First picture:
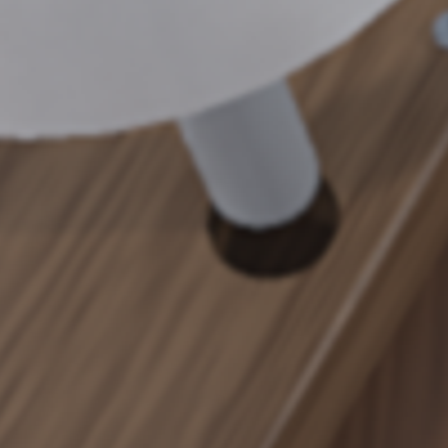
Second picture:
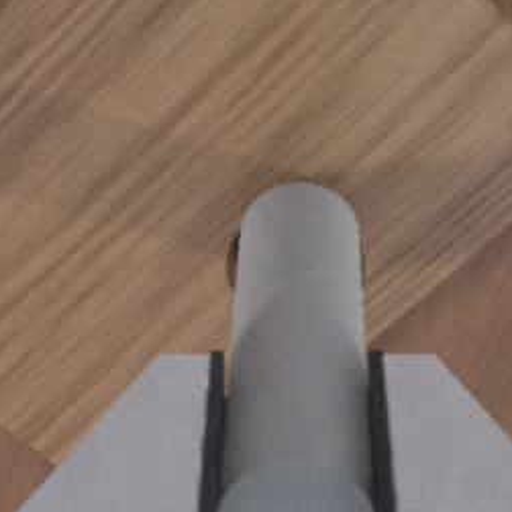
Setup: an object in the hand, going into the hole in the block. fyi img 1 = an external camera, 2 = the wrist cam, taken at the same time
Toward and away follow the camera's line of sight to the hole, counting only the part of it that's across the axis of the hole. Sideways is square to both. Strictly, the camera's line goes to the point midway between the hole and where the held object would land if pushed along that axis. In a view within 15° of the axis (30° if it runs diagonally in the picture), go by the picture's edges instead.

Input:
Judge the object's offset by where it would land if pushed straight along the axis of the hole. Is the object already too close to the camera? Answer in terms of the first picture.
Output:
No
